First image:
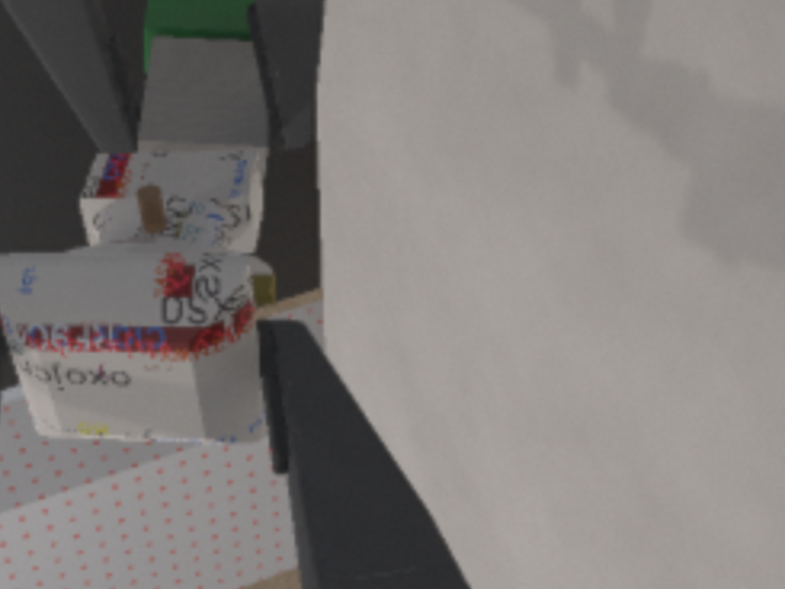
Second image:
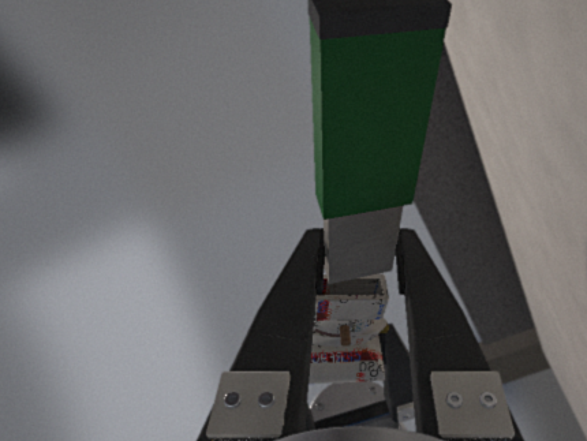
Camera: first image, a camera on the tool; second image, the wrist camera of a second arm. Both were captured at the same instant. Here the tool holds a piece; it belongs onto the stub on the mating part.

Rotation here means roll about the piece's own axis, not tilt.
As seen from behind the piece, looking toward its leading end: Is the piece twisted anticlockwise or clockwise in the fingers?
anticlockwise

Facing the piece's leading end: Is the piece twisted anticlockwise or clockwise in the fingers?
clockwise
